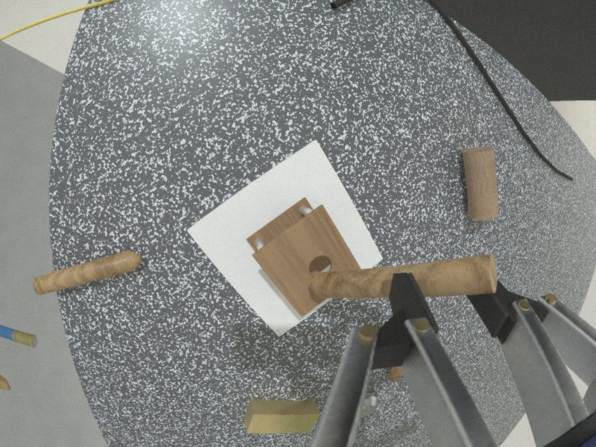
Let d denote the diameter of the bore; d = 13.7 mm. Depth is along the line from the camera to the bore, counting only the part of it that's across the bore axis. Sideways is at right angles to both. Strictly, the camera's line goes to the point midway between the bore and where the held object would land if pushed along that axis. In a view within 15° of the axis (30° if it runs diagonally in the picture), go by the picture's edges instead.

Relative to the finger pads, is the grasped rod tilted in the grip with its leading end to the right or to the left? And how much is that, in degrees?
41° left

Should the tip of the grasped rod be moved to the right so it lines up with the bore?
Yes

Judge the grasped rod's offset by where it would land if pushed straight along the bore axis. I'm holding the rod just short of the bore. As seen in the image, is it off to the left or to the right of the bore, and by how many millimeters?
To the left, 9.9 mm

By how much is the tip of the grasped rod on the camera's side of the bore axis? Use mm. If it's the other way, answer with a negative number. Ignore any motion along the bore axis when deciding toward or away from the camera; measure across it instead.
-0.2

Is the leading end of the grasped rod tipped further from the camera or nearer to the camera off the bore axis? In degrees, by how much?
2° further

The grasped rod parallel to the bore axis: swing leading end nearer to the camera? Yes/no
Yes

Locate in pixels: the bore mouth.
(321, 268)

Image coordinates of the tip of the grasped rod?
(312, 285)

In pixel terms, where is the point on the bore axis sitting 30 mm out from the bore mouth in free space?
(343, 290)

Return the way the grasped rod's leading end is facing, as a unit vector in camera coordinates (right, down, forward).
[-0.63, 0.18, 0.76]

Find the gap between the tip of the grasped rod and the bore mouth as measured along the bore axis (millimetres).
7.4

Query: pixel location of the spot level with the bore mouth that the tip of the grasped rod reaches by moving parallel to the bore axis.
(307, 279)
